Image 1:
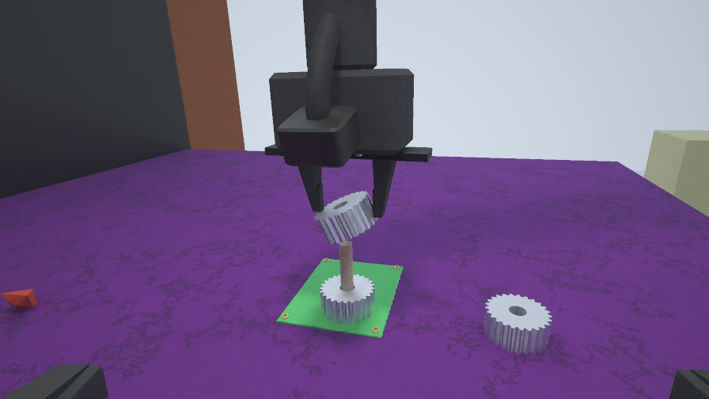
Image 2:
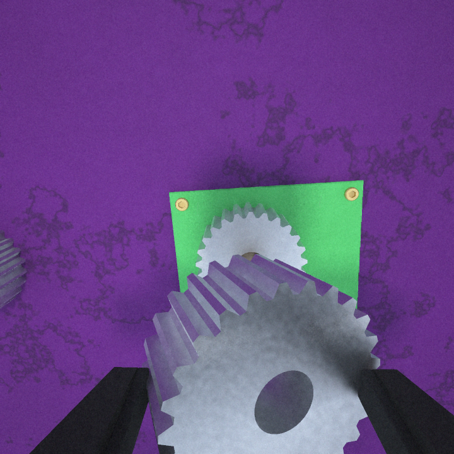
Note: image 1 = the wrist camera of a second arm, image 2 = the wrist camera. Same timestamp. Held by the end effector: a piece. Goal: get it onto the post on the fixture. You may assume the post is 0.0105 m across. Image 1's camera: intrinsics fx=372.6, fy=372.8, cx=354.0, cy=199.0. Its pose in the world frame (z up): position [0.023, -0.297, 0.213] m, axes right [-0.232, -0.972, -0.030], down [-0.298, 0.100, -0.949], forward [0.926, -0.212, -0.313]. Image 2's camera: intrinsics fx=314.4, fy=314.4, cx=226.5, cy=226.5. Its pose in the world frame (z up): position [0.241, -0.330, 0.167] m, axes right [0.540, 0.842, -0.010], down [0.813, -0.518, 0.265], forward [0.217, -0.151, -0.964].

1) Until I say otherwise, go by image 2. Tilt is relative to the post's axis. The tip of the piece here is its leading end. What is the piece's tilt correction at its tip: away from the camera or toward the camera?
The tip needs 3.1° toward the camera.
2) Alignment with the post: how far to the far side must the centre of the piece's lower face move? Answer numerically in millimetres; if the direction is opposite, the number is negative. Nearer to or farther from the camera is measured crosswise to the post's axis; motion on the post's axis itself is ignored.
2.7
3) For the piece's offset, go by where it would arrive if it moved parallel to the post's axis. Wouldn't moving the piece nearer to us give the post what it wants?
No
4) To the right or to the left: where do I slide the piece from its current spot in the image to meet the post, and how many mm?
To the right, 6.1 mm
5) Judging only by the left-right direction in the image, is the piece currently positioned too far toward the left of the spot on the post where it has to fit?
Yes
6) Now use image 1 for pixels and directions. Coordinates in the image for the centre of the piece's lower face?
[351, 227]
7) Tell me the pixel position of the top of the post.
[345, 243]
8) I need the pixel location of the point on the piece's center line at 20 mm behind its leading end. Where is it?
[340, 205]
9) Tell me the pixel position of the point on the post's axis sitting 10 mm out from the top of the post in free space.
[345, 231]
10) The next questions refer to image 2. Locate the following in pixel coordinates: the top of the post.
[260, 320]
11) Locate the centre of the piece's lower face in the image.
[239, 346]
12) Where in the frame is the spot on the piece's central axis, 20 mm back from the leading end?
[285, 402]
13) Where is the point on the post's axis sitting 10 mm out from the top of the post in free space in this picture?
[264, 341]
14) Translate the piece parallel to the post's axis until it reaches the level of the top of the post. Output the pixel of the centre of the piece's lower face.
[238, 313]
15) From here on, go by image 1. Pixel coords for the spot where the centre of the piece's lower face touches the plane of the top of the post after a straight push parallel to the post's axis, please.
[352, 245]
